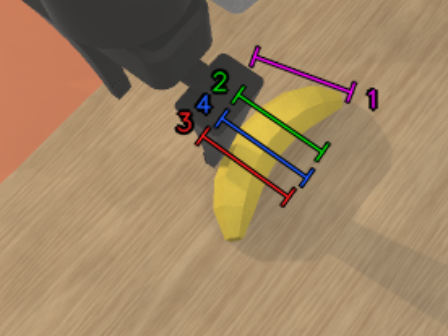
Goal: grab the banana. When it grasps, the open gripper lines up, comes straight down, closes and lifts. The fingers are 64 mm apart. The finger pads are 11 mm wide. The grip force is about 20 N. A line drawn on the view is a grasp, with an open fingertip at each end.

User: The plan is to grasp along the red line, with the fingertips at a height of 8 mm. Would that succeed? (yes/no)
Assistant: yes
